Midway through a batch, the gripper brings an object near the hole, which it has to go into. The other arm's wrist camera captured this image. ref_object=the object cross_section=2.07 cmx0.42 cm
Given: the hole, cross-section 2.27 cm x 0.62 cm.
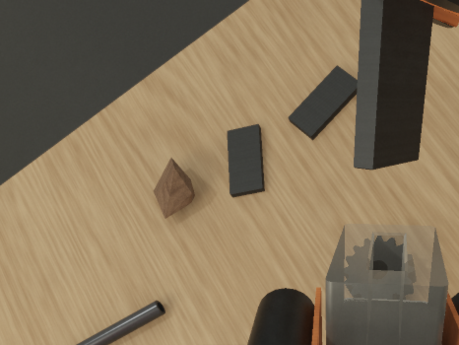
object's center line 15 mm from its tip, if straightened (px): (392, 80)

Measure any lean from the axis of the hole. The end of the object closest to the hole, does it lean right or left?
It leans left.

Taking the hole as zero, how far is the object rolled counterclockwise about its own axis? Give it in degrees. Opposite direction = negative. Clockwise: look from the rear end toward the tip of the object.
-26

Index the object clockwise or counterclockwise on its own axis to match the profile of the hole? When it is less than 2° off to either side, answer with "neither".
counterclockwise
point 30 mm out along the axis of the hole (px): (397, 69)

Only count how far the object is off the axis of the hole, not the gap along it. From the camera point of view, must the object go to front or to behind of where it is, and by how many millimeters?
To front, 15 mm

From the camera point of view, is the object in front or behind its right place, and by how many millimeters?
Behind, 15 mm
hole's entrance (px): (388, 249)
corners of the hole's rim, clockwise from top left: (374, 232), (403, 233), (405, 270), (369, 268)
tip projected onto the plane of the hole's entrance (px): (384, 228)

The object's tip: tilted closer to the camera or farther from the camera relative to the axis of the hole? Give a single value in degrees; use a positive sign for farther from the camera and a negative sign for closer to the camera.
-2
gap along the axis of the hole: 13 mm
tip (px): (388, 163)
